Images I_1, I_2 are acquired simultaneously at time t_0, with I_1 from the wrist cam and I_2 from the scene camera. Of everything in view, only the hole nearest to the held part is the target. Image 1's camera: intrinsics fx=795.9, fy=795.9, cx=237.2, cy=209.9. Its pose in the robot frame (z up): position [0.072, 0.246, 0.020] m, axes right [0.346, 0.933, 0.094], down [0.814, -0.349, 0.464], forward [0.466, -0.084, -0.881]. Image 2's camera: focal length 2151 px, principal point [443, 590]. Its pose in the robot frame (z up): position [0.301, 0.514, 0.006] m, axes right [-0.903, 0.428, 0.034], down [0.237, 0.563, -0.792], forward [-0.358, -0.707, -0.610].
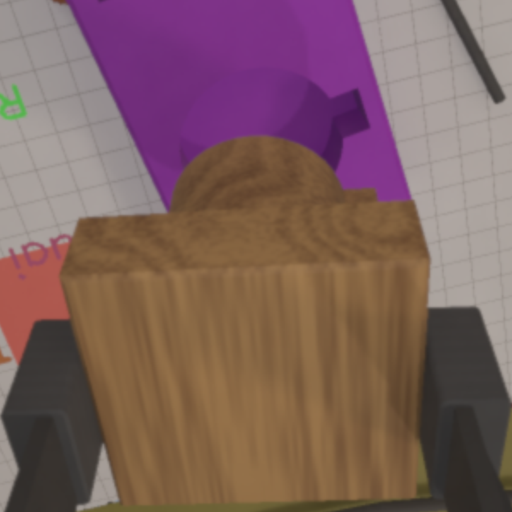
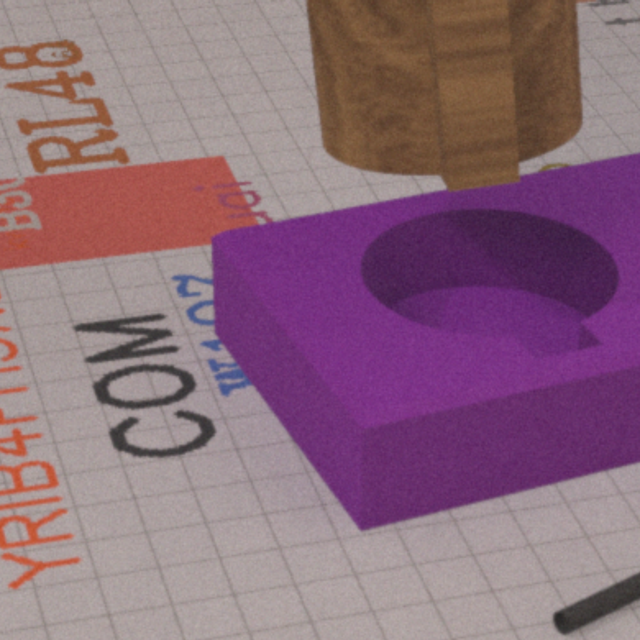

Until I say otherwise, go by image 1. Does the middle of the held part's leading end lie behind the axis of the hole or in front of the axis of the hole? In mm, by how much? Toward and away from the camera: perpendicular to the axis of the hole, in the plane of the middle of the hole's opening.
6 mm behind

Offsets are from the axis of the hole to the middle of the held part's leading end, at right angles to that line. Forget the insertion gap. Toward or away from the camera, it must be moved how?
Toward the camera

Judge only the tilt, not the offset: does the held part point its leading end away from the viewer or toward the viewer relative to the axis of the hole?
Toward

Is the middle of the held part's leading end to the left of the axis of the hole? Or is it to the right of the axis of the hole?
Left

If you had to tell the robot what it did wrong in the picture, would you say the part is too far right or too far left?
I'd say it's too far left.

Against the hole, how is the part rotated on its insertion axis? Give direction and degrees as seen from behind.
Clockwise 15°
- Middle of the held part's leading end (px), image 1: [258, 213]
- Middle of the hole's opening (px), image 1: [262, 147]
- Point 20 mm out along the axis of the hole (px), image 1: [272, 180]
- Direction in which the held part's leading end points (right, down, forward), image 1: [0.03, -0.56, 0.83]
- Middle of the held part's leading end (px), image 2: [452, 128]
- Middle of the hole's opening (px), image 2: [489, 269]
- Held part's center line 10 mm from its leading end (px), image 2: [446, 66]
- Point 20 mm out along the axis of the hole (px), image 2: [495, 157]
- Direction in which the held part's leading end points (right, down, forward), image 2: [0.08, 0.85, 0.51]
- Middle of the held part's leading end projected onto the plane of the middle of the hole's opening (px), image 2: [447, 259]
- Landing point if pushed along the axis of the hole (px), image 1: [247, 171]

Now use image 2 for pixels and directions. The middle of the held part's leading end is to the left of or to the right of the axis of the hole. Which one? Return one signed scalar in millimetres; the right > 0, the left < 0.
-7

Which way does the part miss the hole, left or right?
left
